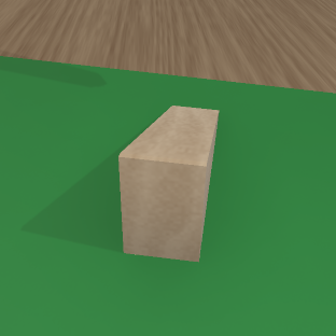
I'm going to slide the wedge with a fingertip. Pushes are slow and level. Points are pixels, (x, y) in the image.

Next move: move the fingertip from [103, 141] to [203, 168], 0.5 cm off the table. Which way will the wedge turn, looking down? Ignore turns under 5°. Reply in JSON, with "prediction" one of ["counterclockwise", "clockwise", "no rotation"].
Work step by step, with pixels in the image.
In the image, it goes mostly right.
The center of mass is at [178, 162]. Projected to the push's height, it's at [177, 180].
The push's line passes above the center of mass.
Pushing right, above the center of mass, turns it clockwise.
Answer: {"prediction": "clockwise"}
